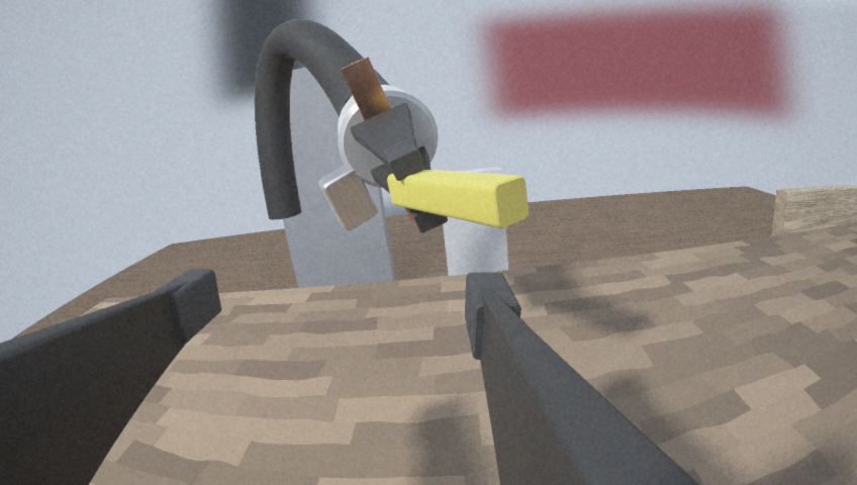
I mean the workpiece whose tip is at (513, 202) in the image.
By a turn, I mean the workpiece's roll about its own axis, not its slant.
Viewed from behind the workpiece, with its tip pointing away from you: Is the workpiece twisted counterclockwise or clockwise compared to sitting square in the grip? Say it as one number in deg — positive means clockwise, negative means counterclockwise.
-17
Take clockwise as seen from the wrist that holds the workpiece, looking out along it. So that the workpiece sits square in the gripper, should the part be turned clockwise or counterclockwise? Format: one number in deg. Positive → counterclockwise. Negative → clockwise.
-17
